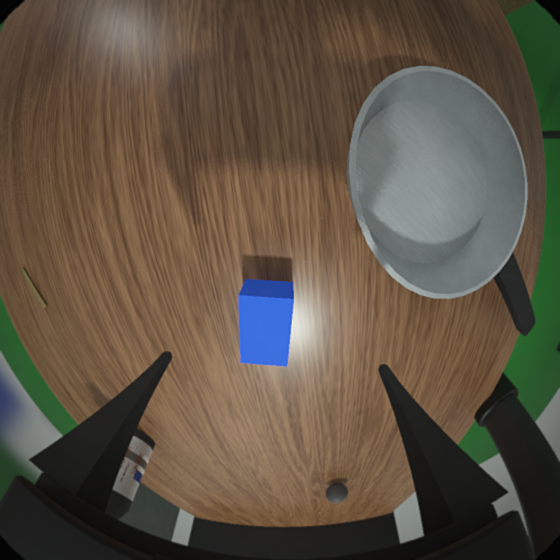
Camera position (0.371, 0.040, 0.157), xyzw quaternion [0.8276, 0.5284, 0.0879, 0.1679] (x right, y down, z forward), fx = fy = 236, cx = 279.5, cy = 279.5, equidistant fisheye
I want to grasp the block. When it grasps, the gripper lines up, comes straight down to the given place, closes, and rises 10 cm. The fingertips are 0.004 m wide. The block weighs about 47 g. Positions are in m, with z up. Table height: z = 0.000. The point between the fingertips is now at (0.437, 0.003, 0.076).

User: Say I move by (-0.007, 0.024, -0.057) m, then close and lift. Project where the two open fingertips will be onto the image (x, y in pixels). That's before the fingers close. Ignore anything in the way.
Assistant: (229, 280) and (382, 288)

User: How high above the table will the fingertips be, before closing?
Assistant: 0.019 m

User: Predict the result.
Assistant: The fingers miss it, and close on air.

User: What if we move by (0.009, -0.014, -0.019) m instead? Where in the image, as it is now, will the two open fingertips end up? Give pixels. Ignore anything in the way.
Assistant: (176, 352) and (349, 364)

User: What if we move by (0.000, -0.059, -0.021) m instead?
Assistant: (126, 354) and (272, 376)

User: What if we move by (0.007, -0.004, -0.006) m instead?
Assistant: (179, 359) and (371, 370)

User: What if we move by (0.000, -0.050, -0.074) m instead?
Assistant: (165, 314) and (287, 324)

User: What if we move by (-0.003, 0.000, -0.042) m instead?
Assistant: (195, 310) and (357, 319)

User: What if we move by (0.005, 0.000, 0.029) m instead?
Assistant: (154, 404) and (399, 417)

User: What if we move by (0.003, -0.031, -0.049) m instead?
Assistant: (170, 326) and (313, 337)

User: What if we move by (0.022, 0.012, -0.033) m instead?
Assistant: (228, 343) and (387, 348)
